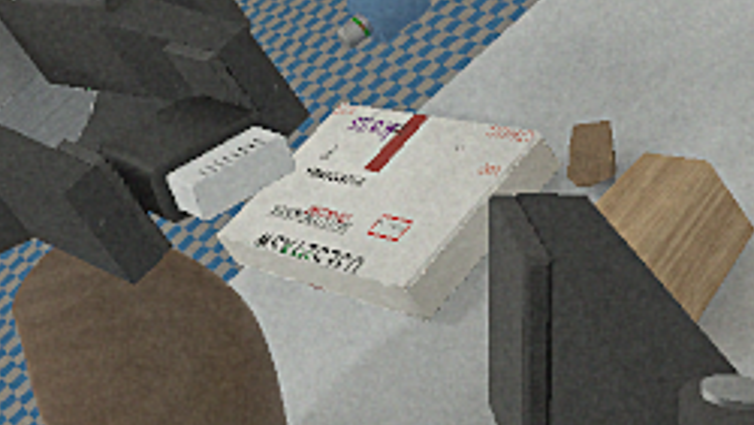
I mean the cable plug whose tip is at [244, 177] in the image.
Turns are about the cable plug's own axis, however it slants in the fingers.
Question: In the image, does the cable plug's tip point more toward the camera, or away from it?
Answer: Toward
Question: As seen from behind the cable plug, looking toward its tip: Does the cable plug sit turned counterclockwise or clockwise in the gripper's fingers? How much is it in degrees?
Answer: 14.4° counterclockwise
